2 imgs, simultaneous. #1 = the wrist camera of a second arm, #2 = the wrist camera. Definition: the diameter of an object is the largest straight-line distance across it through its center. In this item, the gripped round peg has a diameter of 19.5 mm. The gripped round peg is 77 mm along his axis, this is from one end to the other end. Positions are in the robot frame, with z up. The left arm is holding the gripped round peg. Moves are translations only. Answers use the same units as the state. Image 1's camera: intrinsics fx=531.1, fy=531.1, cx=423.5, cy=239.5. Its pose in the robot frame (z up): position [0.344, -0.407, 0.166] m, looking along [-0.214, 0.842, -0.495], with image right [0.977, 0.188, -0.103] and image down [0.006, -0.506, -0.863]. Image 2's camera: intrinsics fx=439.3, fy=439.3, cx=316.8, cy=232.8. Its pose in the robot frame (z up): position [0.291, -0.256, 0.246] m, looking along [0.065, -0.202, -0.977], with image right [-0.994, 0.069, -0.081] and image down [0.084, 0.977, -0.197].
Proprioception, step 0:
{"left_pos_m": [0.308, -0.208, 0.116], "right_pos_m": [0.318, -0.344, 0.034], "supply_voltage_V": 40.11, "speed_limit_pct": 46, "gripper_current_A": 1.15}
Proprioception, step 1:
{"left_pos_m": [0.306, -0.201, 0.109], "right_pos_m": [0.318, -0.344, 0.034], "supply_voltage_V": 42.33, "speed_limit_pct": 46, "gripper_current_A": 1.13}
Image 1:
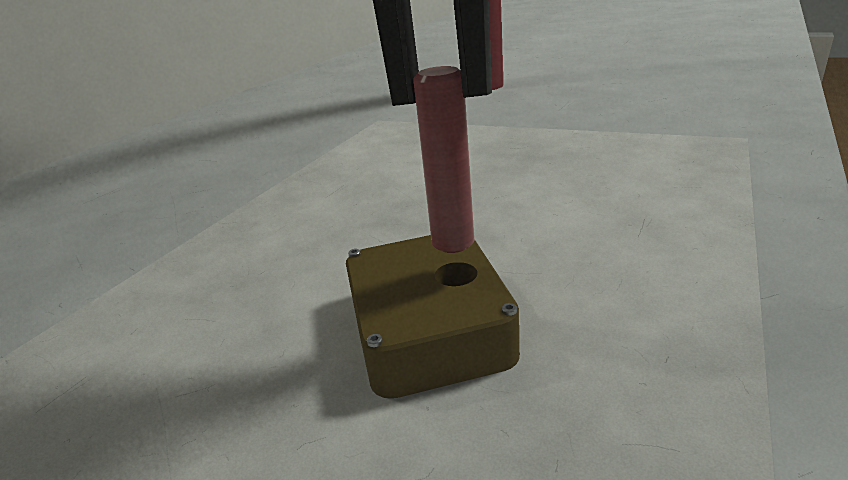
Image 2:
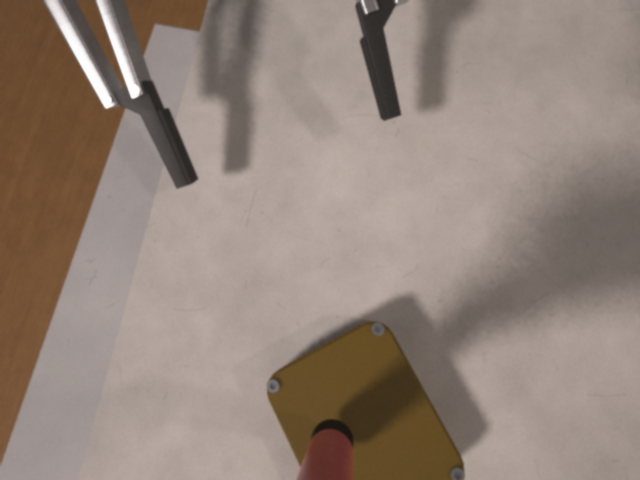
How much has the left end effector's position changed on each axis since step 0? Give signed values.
[-0.002, 0.007, -0.007]
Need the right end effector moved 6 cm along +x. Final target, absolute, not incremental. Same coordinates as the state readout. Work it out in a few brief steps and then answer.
Now at [0.318, -0.344, 0.034]
Move by [0.060, 0.000, 0.000]
x: 0.318 + 0.060 = 0.378
y: -0.344 + 0.000 = -0.344
z: 0.034 + 0.000 = 0.034
Final answer: [0.378, -0.344, 0.034]
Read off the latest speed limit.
46%
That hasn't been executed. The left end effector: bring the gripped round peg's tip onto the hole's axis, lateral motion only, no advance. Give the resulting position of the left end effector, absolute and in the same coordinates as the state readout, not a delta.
[0.306, -0.201, 0.109]
